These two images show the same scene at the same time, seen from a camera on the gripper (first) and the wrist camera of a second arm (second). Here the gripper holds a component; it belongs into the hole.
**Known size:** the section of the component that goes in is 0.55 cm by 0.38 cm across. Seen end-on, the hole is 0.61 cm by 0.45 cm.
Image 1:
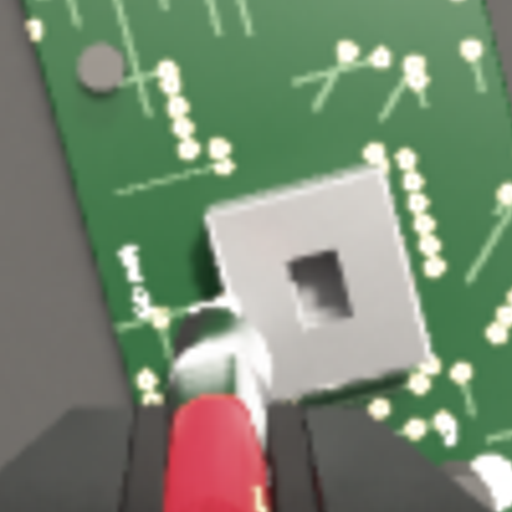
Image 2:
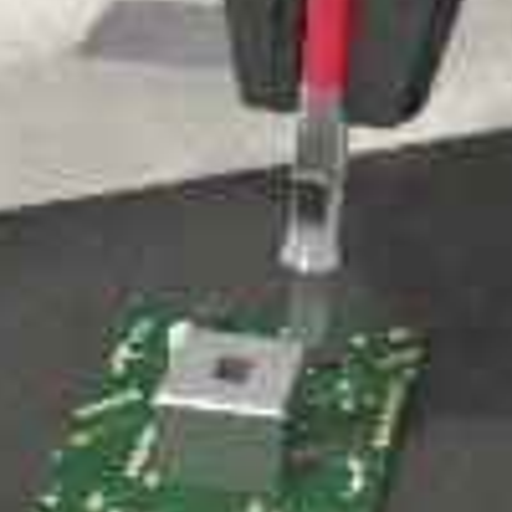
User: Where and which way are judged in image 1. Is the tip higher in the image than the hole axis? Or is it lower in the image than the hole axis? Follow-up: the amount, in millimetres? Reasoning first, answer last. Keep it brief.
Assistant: Tip at (222, 331), hole at (319, 288)
Gap along the axis ≈ 5.0 mm
Pushed straight in, it lands at (224, 322)
Its miss has a component of 34.2 px toward the bottom of the picture
Scale that way ≈ 11.58 px/mm
Offset = 34.2 / 11.58 = 3.0 mm
Answer: Lower, 3.0 mm
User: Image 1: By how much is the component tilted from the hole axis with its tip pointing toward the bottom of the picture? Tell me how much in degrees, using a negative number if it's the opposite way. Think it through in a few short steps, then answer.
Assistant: Tip at (222, 331)
30 mm back along its center line: (219, 450)
If it were straight, that would be at (207, 398)
The difference has a component of 52.6 px toward the bottom of the picture
At about 15.04 px/mm, that's 52.6 / 15.04 = 3.5 mm
Its rear end leans asin(3.5 / 30) = 7° that way, so its tip points toward the top of the picture
Answer: -7
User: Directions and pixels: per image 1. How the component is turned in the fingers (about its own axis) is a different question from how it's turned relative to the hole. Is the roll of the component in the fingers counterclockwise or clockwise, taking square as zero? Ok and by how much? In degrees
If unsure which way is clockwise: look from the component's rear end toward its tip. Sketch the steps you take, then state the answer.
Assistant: Across its tip, its midline runs from (200, 337) to (244, 324)
Square in the fingers, that would run from (199, 331) to (245, 331)
So it's rolled about 17° counterclockwise
Answer: Counterclockwise, 17 degrees
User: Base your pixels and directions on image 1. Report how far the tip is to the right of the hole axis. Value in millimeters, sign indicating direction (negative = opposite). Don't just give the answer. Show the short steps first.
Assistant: Tip at (222, 331), hole at (319, 288)
Gap along the axis ≈ 5.0 mm
Pushed straight in, it lands at (224, 322)
Its miss has a component of 94.7 px left
Scale that way ≈ 11.69 px/mm
Offset = 94.7 / 11.69 = 8.1 mm
Answer: -8.1
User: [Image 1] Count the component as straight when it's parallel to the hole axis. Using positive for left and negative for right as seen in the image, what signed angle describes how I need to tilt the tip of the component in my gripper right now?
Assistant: -2°
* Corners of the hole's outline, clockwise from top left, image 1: (285, 261), (336, 247), (354, 316), (303, 329)
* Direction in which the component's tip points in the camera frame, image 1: [0.02, -0.25, 0.97]
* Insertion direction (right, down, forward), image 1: [0.04, -0.13, 0.99]
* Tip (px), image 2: (306, 337)
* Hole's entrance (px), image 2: (232, 368)
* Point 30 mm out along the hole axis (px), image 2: (241, 140)
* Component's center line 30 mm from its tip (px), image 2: (326, 91)
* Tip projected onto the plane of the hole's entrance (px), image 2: (304, 374)
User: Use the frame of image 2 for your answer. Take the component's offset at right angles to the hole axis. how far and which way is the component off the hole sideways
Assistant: 8.6 mm right
